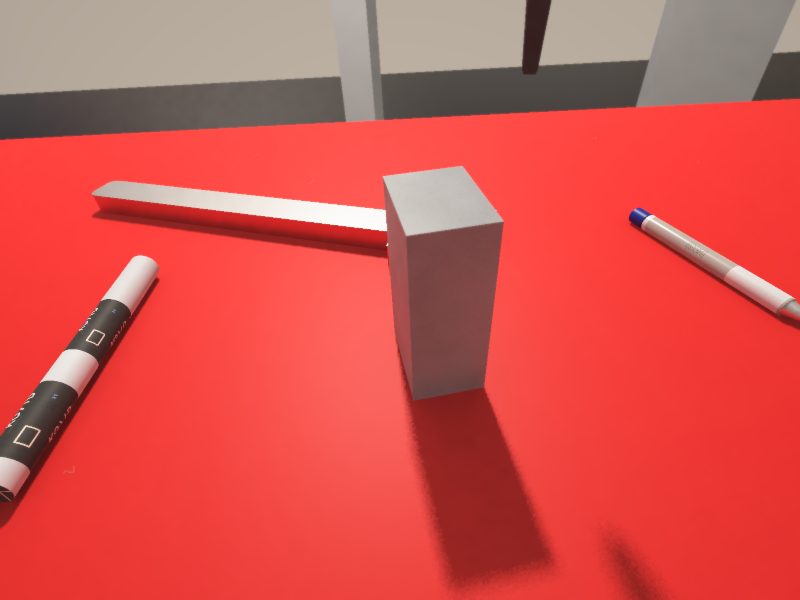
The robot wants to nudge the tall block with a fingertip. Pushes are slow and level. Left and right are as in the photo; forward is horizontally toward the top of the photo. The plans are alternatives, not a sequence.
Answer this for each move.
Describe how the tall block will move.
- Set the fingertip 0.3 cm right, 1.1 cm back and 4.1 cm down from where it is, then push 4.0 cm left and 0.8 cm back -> It starts to tip over.
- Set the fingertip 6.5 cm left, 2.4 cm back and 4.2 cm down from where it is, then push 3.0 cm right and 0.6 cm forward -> It starts to tip over.
